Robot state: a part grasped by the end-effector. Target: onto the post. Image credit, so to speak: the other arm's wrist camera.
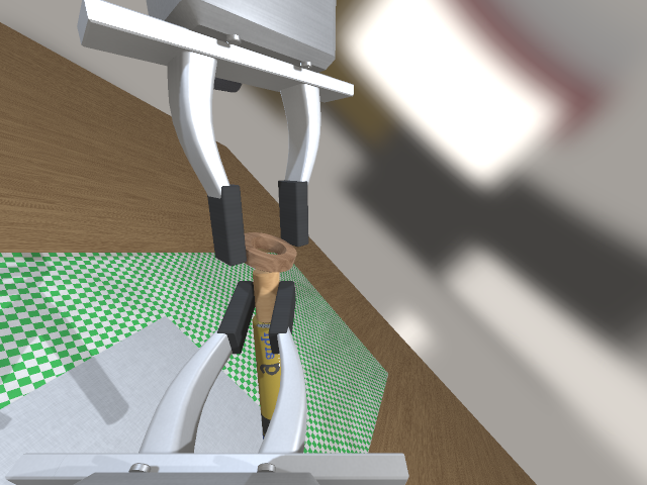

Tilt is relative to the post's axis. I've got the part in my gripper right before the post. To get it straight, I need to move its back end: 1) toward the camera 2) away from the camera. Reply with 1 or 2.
2
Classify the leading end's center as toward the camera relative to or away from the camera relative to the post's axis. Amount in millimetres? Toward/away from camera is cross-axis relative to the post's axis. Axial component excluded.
Toward, 4.4 mm
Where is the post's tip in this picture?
[265, 269]
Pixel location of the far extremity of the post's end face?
[265, 265]
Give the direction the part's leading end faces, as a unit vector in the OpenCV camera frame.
[-0.34, 0.88, 0.32]
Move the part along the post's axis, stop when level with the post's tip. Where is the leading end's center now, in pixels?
[266, 272]
